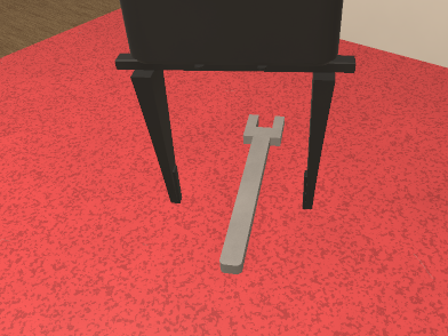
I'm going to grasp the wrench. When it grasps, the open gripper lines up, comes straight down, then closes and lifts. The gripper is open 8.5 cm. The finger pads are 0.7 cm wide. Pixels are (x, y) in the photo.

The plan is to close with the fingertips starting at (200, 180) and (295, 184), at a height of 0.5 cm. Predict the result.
It's held firmly, and lifts cleanly.
